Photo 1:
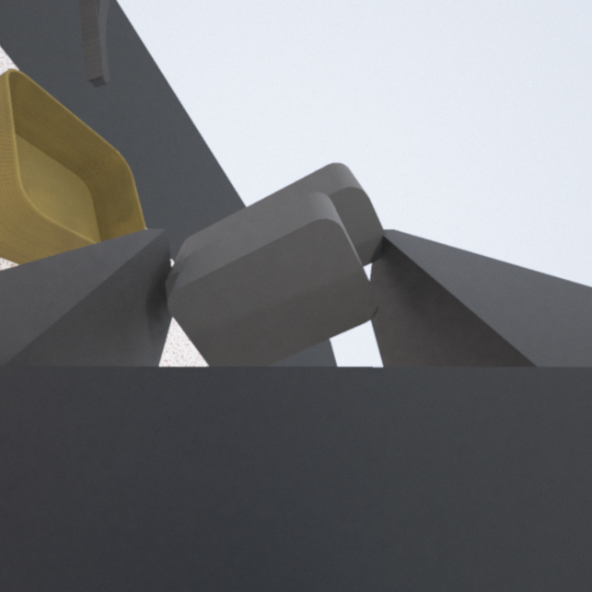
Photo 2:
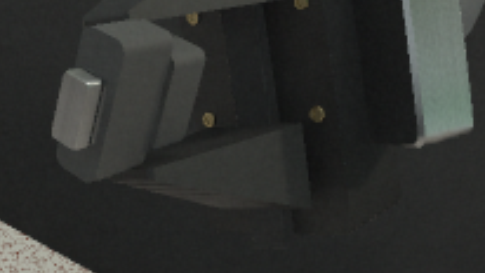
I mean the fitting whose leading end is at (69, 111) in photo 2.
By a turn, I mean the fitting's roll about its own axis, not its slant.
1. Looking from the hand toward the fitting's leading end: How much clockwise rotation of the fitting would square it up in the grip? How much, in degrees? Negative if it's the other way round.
28.3

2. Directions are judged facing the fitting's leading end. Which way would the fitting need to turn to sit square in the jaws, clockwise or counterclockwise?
Counterclockwise

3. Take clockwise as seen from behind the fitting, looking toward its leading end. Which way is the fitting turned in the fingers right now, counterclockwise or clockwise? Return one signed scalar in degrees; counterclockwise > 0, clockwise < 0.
28.3

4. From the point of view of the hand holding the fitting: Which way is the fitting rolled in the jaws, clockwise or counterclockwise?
Counterclockwise
